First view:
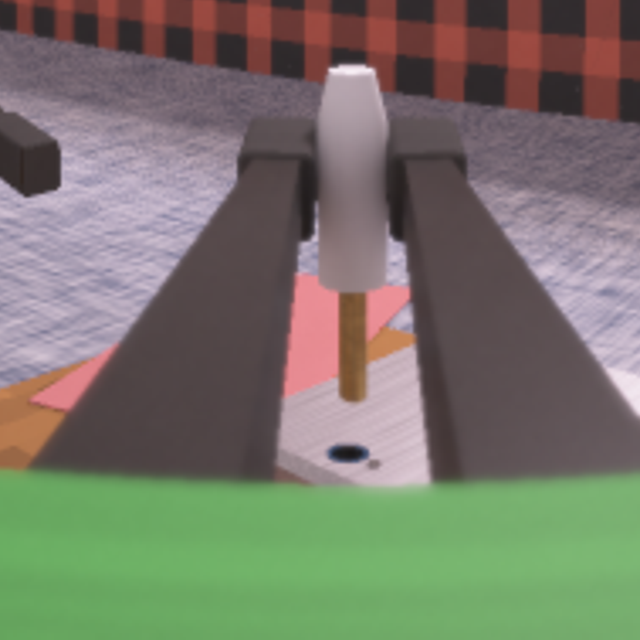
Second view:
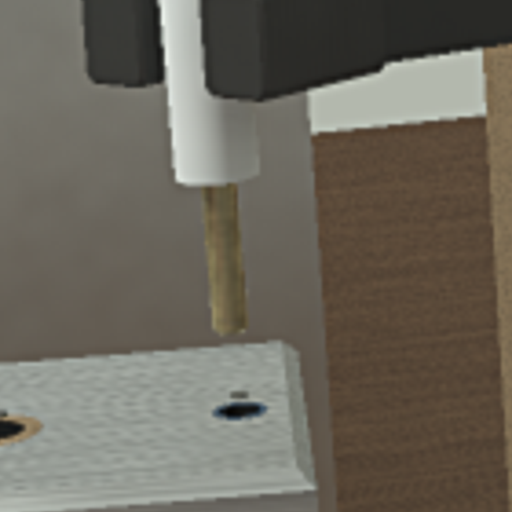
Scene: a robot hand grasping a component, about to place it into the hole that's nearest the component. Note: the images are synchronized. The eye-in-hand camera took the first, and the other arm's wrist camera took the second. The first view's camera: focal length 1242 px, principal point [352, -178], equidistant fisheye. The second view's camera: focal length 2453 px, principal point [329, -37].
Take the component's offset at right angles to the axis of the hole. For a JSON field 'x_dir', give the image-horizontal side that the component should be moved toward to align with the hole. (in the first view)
left
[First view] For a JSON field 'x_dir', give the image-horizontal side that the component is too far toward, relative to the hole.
right
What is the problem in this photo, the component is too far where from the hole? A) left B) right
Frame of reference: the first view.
B
